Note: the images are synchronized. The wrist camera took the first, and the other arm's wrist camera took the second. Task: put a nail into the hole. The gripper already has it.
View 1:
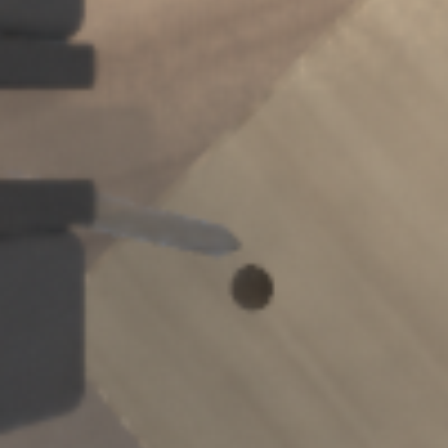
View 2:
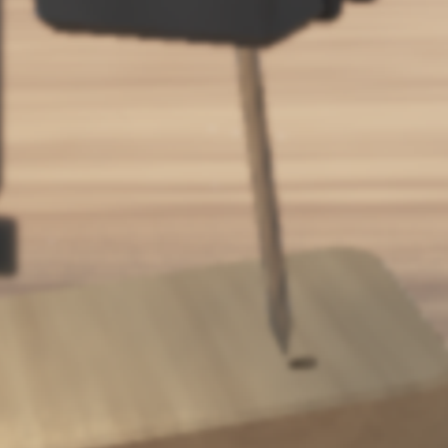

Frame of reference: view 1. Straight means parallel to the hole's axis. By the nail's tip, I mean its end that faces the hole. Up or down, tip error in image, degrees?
Down 10°

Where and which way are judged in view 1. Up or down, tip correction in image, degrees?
Up 10°

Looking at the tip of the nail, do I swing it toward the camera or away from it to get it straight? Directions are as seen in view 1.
Away

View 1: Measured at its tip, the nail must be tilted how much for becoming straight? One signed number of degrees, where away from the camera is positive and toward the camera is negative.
+3°

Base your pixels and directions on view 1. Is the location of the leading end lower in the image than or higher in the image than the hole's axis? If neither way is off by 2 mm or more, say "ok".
Higher

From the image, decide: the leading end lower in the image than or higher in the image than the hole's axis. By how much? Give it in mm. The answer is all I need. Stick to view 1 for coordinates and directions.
3 mm higher

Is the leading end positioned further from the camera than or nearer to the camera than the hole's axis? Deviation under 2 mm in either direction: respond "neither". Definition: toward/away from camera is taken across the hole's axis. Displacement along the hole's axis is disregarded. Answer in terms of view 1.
neither
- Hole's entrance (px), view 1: (251, 288)
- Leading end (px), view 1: (240, 246)
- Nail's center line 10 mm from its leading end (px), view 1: (162, 227)
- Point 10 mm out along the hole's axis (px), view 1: (187, 301)
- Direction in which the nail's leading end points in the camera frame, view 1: [0.38, 0.17, 0.91]
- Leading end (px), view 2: (285, 355)
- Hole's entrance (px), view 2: (303, 363)
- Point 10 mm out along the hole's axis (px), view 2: (293, 258)
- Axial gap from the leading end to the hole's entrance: 2 mm
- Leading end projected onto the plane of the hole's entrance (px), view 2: (287, 375)
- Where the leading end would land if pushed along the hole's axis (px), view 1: (252, 244)
